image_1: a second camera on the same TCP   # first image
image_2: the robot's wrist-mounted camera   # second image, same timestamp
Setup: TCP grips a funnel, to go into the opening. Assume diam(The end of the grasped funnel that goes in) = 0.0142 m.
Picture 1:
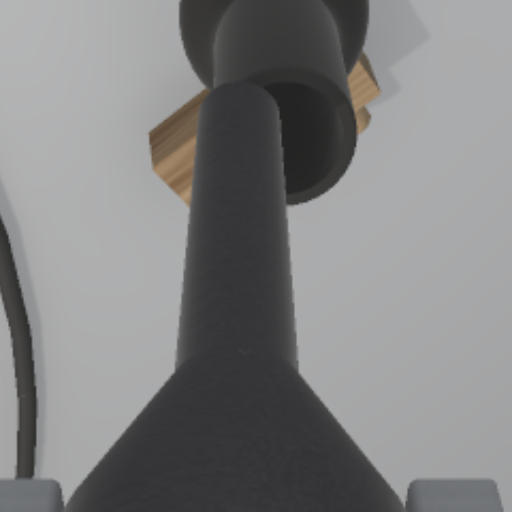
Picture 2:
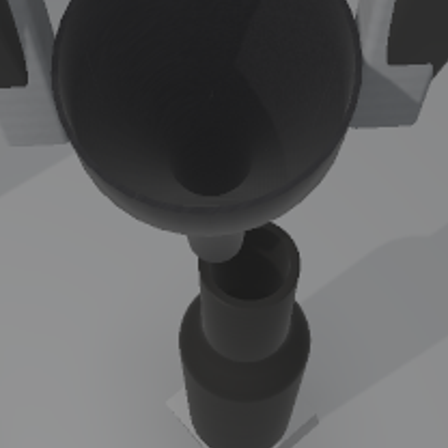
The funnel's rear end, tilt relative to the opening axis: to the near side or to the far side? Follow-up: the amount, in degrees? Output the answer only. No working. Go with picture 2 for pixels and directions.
11° to the near side
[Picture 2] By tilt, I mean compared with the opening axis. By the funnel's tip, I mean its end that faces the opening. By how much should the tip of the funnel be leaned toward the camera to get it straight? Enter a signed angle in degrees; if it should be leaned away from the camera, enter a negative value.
11°
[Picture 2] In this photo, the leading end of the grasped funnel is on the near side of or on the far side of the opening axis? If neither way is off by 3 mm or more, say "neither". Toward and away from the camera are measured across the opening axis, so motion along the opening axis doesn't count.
far side
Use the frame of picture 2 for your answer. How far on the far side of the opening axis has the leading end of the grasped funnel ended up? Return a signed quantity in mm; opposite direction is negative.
4.3
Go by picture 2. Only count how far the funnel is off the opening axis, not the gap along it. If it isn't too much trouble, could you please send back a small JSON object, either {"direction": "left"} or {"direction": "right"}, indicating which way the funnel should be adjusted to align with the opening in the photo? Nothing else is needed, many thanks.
{"direction": "right"}
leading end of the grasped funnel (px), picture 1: [239, 118]
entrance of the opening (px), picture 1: [284, 140]
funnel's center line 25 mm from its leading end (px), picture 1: [237, 239]
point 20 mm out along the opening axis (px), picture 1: [290, 206]
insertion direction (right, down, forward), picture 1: [0.00, -0.70, 0.72]
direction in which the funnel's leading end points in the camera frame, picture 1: [0.01, -0.82, 0.57]
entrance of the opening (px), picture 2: [249, 262]
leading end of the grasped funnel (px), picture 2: [215, 235]
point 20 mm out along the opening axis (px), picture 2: [252, 218]
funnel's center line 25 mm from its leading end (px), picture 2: [213, 201]
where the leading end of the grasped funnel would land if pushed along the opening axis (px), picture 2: [215, 242]
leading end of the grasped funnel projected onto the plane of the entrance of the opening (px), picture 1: [238, 108]
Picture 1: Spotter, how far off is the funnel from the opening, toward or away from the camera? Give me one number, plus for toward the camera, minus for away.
+5.2 mm
